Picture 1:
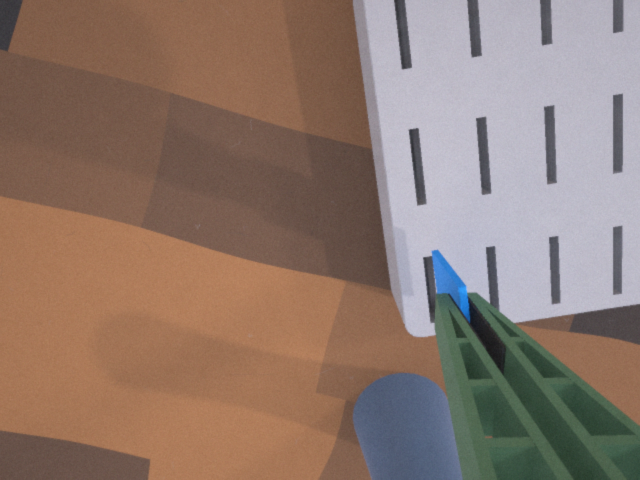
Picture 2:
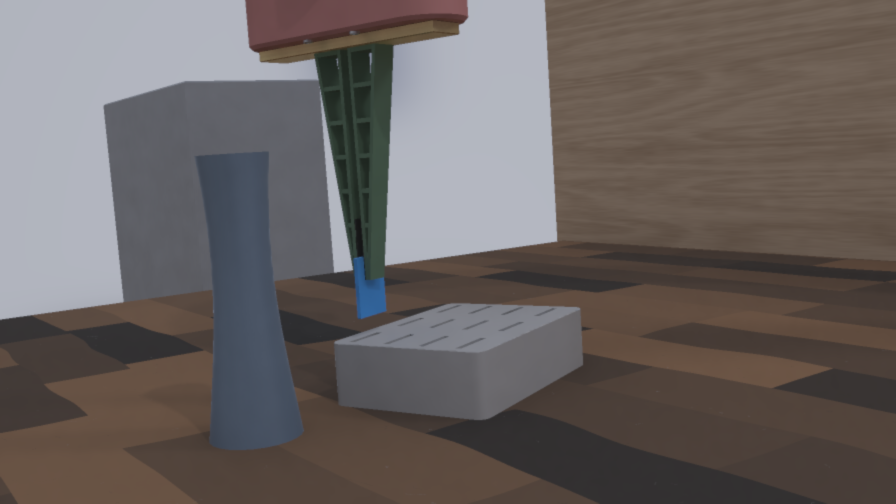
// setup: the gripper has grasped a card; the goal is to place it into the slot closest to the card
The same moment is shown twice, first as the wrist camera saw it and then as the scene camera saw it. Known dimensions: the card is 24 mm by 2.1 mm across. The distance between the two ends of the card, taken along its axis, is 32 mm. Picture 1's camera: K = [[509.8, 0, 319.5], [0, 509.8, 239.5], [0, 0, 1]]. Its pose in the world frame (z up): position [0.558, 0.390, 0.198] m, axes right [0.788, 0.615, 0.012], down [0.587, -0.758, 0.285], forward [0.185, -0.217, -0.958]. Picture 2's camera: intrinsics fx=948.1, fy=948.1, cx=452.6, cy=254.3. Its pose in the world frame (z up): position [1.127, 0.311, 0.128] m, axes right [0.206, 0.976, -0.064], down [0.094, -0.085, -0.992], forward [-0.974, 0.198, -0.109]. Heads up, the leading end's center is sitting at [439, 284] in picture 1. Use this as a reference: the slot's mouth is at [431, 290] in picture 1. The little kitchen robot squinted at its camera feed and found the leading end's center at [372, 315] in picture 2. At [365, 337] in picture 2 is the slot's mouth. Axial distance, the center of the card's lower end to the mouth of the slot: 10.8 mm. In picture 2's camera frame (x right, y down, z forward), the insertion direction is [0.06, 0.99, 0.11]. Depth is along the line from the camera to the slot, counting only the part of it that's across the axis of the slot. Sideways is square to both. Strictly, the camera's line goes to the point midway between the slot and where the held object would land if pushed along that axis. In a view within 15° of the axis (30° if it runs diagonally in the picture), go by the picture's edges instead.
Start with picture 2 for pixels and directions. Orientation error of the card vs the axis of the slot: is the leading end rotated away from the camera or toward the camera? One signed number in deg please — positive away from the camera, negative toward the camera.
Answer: 0

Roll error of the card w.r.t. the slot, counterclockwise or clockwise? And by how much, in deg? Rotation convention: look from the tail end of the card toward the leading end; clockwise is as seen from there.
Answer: Counterclockwise, 1 degree

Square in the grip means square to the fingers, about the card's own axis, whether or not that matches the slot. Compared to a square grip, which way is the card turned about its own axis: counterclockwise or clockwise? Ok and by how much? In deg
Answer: Counterclockwise, 10 degrees

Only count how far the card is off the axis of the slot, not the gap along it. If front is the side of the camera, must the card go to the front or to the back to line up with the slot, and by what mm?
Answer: To the front, 4.6 mm.

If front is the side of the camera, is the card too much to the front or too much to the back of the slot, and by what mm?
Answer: Too much to the back, 4.6 mm.
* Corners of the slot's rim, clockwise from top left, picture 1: [423, 257], [432, 255], [439, 321], [430, 323]
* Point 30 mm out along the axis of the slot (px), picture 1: [454, 329]
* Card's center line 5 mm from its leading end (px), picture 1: [442, 290]
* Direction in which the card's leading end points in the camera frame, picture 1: [-0.01, -0.28, 0.96]
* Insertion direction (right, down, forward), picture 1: [-0.01, -0.28, 0.96]
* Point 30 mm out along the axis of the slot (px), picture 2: [361, 281]
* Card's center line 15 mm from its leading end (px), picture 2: [370, 287]
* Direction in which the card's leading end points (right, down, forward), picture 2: [0.06, 0.99, 0.10]
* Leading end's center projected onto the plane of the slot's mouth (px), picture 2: [373, 334]
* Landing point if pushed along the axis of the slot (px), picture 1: [431, 273]

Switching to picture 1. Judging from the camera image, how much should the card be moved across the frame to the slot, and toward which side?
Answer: 3.2 mm toward the left
